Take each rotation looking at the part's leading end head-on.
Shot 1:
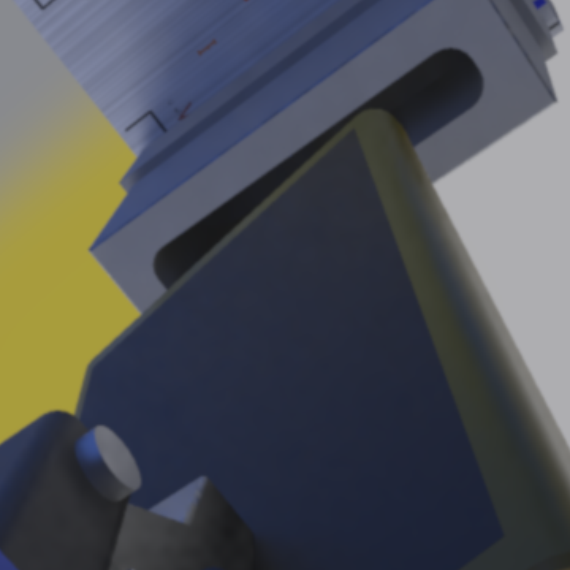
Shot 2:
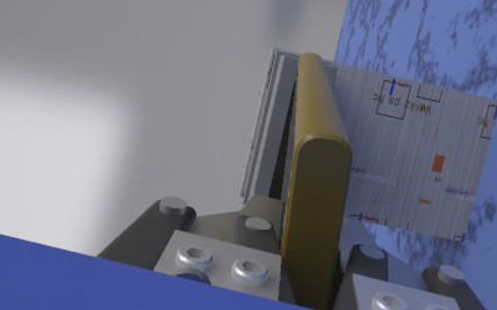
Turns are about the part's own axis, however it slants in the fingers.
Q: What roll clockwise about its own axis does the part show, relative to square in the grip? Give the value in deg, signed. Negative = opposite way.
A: 8
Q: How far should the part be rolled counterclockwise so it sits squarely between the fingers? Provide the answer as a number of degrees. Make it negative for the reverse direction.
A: 8
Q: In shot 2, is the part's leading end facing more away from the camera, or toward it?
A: away
